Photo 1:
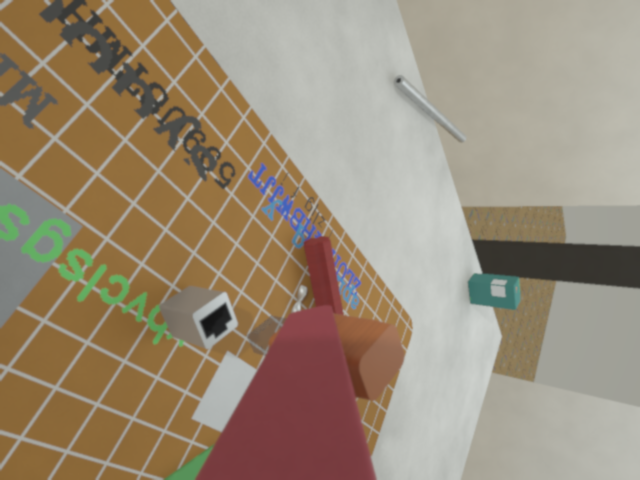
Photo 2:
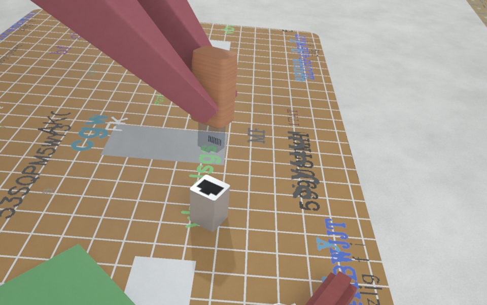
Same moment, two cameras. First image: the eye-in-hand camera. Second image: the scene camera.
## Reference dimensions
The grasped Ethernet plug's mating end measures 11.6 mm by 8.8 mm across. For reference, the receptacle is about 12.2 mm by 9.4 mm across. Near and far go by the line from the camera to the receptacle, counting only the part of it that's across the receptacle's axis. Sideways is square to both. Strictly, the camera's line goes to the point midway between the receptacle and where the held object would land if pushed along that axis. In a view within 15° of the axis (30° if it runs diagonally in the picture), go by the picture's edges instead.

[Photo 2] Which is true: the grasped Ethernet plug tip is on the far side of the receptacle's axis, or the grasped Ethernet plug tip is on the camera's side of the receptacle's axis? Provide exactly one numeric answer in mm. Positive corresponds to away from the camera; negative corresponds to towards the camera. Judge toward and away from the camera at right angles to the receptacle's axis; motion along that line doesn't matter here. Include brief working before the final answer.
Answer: Photo 2: leading end at [210, 147], receptacle at [210, 187]
Photo 1: leading end at [262, 333], receptacle at [216, 320]
Let g be the gap along the axis, d the offset away from photo 2's camera, and s the offset to the right in photo 2
s ≈ -0.5 mm
In photo 2 it looks 19.9 mm out along the axis: 0.77 g + 0.64 d = 19.9
In photo 1 it looks 15.6 mm out along the axis: 0.63 g - 0.76 d + 0.16 s = 15.6
Solving: g = 25.5 mm, d = 0.5 mm
So: 0.5
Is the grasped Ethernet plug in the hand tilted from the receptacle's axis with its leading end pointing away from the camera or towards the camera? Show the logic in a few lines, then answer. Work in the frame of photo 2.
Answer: Leading end at [210, 147]
30 mm back along its center line: [213, 90]
If it were straight, that would be at [213, 93]
The difference has a component of 2.8 px away from the camera
At about 1.01 px/mm, that's 2.8 / 1.01 = 2.8 mm
Its back end leans asin(2.8 / 30) = 5° that way, so its leading end points towards the camera
So: towards
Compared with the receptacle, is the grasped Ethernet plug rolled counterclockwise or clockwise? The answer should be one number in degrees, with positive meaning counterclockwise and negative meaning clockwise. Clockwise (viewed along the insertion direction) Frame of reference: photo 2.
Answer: 1
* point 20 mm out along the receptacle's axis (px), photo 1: [252, 329]
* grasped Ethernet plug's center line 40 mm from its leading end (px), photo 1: [357, 355]
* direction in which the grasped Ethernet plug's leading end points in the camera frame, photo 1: [-0.72, 0.01, 0.69]
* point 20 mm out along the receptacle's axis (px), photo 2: [211, 156]
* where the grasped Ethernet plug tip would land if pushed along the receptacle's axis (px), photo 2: [209, 186]
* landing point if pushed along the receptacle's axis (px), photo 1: [214, 321]
